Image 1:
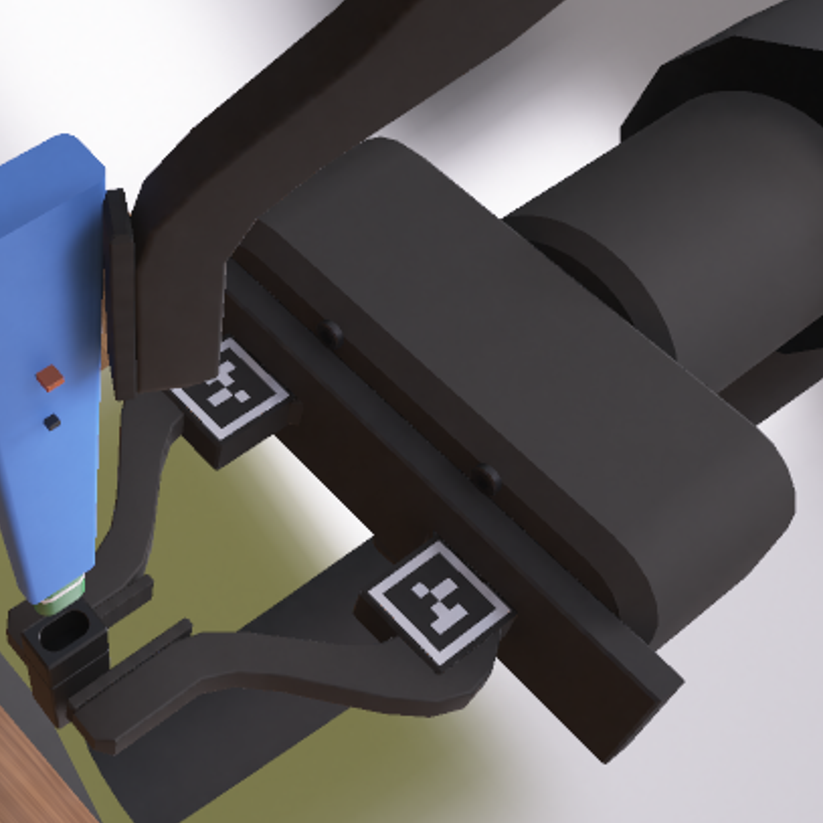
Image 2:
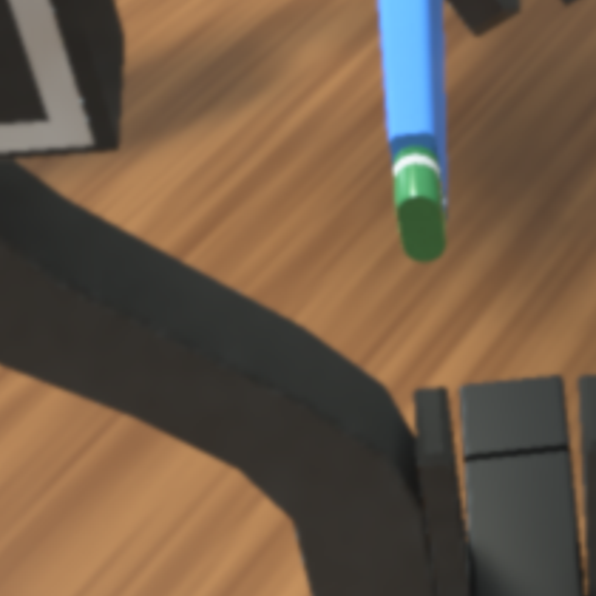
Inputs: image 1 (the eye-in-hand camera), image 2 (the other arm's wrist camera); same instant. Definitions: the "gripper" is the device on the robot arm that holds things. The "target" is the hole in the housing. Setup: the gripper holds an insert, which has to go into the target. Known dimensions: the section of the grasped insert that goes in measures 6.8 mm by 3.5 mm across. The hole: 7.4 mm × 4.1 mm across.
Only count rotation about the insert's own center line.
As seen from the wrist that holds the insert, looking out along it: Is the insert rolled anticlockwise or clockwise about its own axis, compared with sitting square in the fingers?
anticlockwise
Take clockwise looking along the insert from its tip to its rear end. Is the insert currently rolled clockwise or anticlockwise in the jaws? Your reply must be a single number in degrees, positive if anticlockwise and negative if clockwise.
-28
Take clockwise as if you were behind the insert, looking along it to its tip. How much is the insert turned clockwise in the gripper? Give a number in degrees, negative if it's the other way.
-28
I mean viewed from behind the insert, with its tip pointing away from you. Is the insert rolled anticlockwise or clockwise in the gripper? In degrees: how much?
28 degrees anticlockwise
